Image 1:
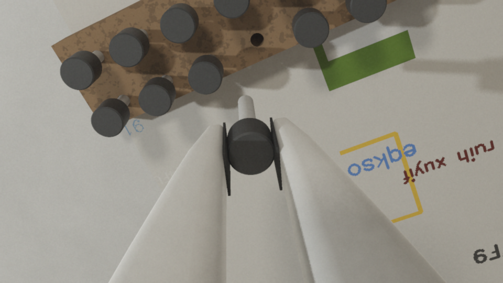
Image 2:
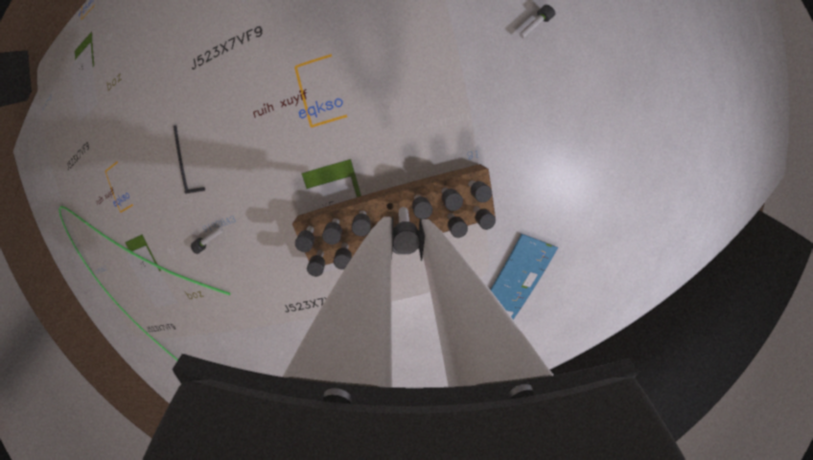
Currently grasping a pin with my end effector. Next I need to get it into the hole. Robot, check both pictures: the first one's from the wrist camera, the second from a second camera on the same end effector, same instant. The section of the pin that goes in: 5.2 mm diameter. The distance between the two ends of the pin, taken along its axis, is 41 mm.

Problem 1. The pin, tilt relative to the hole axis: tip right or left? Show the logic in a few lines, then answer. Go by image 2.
Tip at (403, 211)
30 mm back along its center line: (405, 232)
If it were straight, that would be at (409, 233)
The difference has a component of 3.6 px left
At about 2.09 px/mm, that's 3.6 / 2.09 = 1.7 mm
Its back end leans asin(1.7 / 30) = 3° that way, so its tip points right
So: right

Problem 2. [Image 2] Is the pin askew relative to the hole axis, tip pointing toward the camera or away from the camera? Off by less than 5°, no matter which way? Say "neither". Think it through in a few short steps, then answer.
Tip at (403, 211)
30 mm back along its center line: (405, 232)
If it were straight, that would be at (409, 233)
The difference has a component of 1.0 px toward the camera
At about 1.88 px/mm, that's 1.0 / 1.88 = 0.5 mm
Its back end leans asin(0.5 / 30) = 1° that way, so its tip points away from the camera
So: neither

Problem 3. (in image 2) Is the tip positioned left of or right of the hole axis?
right

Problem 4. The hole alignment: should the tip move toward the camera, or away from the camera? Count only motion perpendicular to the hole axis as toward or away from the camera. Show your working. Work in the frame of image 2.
Image 2: tip at (403, 211), hole at (389, 206)
Image 1: tip at (245, 102), hole at (257, 39)
Let g be the gap along the axis, d the offset away from image 2's camera, and s the offset to the right in image 2
s ≈ 7.7 mm
In image 2 it looks 3.9 mm out along the axis: 0.34 g + 0.94 d - 0.05 s = 3.9
In image 1 it looks 20.5 mm out along the axis: 0.21 g - 0.91 d + 0.35 s = 20.5
Solving: g = 40.7 mm, d = -10.2 mm
So: away
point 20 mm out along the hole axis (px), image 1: (257, 51)
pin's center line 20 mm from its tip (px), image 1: (248, 124)
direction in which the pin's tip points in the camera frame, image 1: [-0.05, -0.41, 0.91]
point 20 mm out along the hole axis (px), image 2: (391, 216)
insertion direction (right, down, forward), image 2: [-0.10, -0.41, 0.91]
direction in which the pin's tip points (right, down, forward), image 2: [-0.05, -0.41, 0.91]
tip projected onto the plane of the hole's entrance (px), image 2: (397, 191)
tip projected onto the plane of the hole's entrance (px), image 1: (248, 69)
